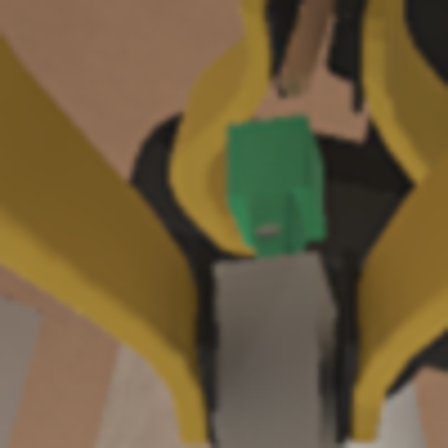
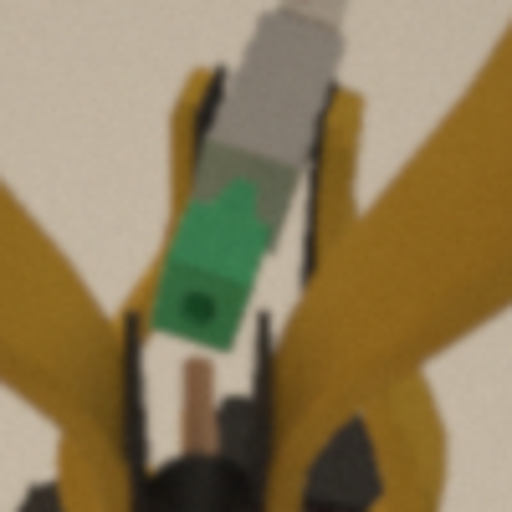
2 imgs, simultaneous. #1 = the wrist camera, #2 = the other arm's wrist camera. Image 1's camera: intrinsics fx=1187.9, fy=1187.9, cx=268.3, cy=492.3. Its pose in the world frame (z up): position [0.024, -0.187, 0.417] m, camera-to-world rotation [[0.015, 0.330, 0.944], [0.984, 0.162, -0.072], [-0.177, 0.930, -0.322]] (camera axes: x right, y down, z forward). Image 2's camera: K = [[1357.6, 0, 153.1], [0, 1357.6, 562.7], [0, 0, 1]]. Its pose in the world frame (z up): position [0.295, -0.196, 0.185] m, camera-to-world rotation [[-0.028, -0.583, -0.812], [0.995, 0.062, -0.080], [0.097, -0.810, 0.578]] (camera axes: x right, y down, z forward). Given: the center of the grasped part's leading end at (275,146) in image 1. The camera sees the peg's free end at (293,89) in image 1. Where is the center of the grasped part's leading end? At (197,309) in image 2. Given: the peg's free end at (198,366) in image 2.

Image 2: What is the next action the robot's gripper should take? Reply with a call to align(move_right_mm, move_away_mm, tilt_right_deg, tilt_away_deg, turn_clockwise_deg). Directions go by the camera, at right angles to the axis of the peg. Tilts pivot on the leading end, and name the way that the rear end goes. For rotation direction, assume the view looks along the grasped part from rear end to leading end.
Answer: align(0.0, 0.0, -15, -1, 11)

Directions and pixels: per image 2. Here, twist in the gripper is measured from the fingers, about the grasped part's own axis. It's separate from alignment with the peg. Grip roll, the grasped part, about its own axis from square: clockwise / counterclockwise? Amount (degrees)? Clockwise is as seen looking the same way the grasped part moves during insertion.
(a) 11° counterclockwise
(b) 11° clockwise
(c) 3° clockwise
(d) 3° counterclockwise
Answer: a
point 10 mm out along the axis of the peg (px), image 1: (275,144)
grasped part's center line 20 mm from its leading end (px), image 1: (276,266)
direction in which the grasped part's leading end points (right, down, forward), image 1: [-0.01, -0.94, 0.35]
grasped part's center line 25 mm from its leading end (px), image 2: (244,191)
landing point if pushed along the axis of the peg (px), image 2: (198,366)
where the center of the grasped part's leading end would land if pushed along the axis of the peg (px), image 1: (293,89)
